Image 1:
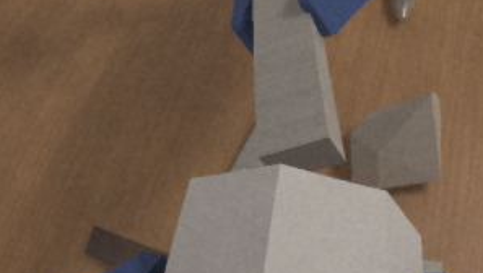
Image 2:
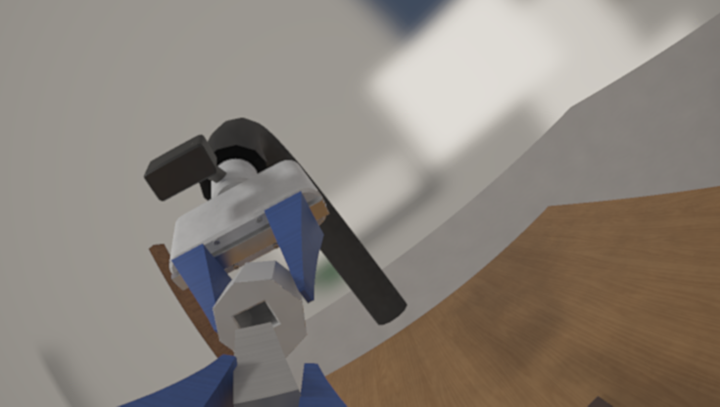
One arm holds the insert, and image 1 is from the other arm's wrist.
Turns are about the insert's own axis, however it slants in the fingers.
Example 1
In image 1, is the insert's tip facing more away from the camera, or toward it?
toward
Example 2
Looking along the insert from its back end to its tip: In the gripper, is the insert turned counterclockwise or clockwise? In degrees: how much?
15° counterclockwise
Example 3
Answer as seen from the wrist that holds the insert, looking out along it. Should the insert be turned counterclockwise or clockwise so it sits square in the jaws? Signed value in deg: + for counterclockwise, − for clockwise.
-15
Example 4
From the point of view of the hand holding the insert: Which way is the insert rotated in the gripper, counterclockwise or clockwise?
counterclockwise
